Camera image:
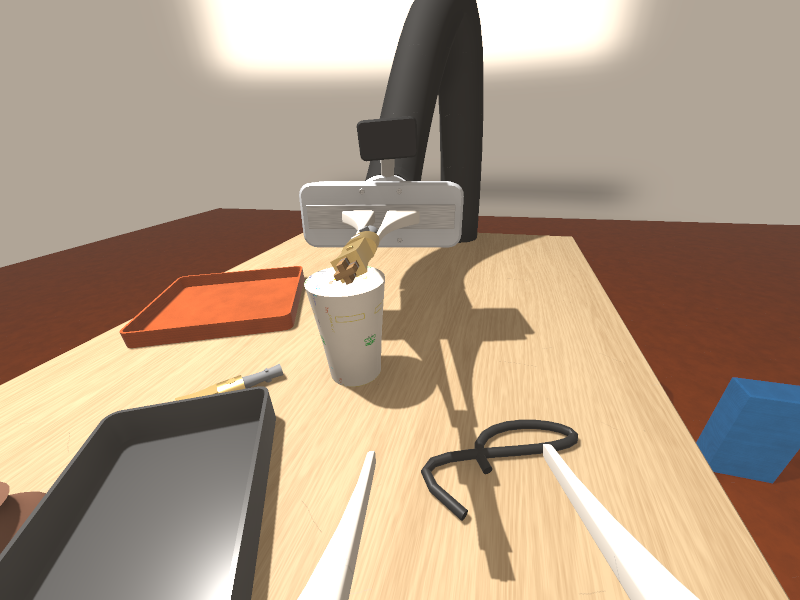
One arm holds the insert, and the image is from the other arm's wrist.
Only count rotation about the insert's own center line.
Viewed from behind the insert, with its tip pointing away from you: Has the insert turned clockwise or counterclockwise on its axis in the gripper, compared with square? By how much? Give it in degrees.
Clockwise, 25°
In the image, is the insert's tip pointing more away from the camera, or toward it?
Toward
